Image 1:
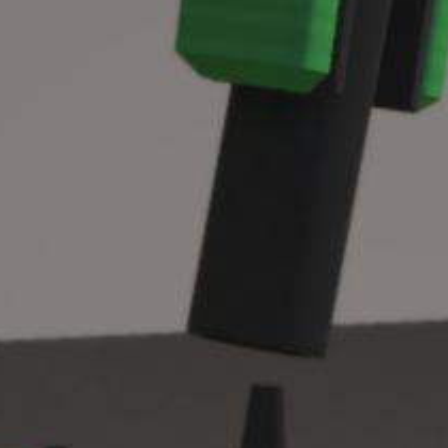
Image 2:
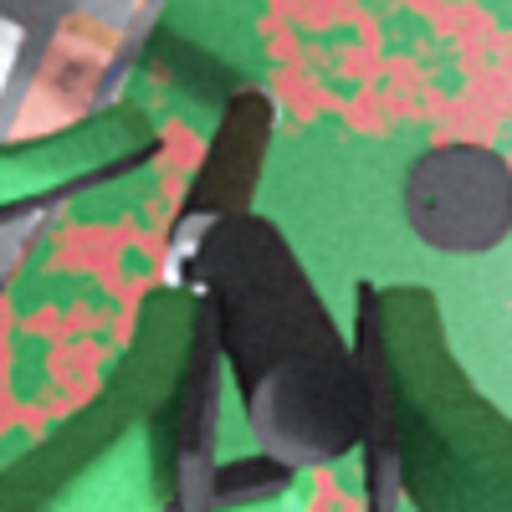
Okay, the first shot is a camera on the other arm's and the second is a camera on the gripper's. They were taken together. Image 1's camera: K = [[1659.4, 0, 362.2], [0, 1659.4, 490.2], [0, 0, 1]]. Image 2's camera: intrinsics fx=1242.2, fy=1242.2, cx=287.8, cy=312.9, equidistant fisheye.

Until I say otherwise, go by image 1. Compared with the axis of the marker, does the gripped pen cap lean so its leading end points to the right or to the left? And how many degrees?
left, 7°
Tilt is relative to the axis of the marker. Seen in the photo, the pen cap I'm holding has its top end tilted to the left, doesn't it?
No
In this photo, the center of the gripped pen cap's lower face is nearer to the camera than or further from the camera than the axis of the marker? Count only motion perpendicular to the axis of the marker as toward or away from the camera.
further
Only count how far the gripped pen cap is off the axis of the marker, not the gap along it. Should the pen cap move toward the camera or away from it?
toward
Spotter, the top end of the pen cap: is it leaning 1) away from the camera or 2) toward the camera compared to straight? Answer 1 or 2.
1
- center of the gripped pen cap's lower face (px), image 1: (255, 346)
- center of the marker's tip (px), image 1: (267, 383)
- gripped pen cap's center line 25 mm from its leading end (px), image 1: (301, 96)
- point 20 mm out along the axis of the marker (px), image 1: (281, 165)
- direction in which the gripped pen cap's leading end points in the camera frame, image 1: [-0.18, 0.98, 0.01]
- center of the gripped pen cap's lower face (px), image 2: (241, 256)
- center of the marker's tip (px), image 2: (185, 288)
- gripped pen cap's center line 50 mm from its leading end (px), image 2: (313, 410)
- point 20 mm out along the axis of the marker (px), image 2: (165, 341)
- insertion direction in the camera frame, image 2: [0.06, -0.38, 0.92]
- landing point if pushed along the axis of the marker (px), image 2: (242, 252)
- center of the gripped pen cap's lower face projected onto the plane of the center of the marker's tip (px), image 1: (254, 363)
